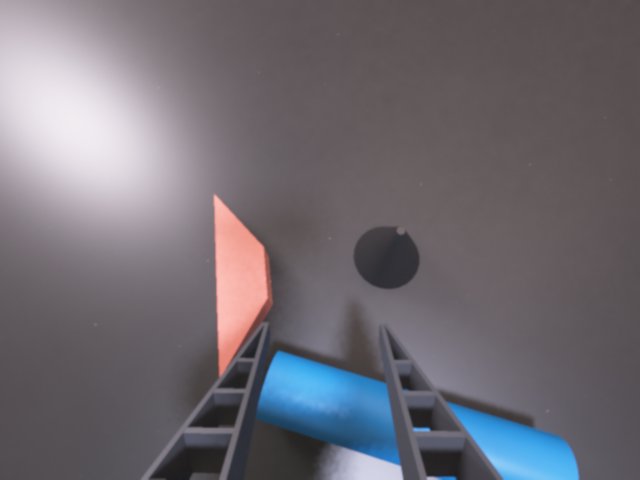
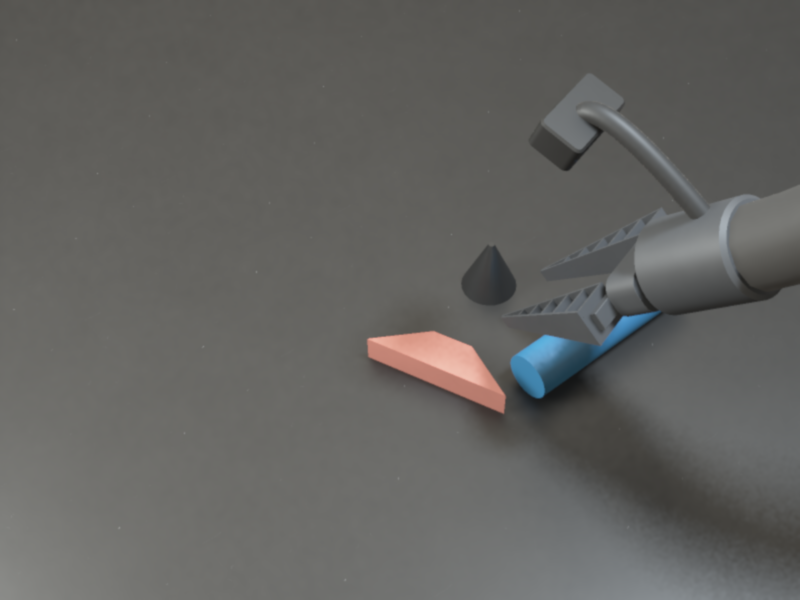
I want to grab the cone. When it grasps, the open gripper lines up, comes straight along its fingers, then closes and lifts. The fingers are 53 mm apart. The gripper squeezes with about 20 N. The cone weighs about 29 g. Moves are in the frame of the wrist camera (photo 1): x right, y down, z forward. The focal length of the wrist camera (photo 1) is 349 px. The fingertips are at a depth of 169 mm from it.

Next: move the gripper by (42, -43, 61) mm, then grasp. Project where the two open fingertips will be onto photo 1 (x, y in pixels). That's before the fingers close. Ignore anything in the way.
(346, 241) and (427, 241)

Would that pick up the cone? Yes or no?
Yes

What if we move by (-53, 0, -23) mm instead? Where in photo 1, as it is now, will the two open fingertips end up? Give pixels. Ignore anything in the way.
(135, 344) and (261, 345)

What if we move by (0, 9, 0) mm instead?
(269, 348) and (379, 350)

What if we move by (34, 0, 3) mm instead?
(338, 328) and (446, 330)

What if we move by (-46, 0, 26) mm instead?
(193, 318) and (288, 319)

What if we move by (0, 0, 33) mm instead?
(277, 315) and (369, 316)

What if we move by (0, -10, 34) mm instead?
(278, 297) and (369, 298)

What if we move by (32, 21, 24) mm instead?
(334, 356) and (430, 357)
